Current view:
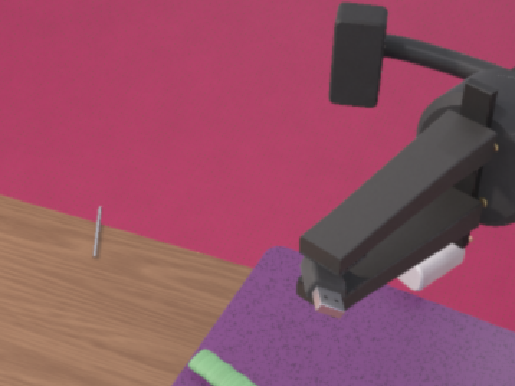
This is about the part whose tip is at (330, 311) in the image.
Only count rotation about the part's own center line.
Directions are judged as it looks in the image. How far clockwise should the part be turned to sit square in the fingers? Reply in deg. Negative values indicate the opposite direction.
-26
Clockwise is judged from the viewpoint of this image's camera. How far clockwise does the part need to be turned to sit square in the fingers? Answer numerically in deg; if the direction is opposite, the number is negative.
-26
